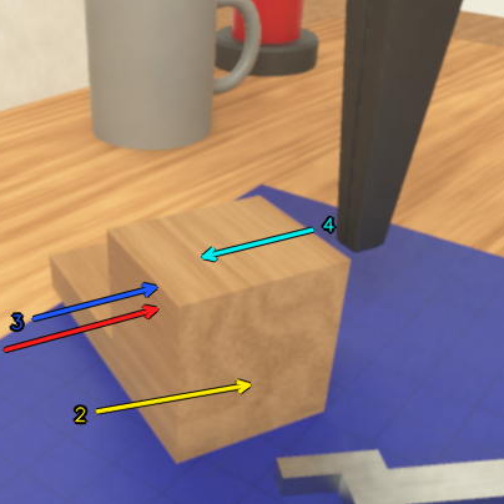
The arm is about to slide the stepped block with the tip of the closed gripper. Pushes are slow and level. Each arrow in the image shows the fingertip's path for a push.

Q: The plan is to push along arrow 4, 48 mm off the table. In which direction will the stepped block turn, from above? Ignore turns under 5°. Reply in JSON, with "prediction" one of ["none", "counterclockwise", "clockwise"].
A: {"prediction": "none"}
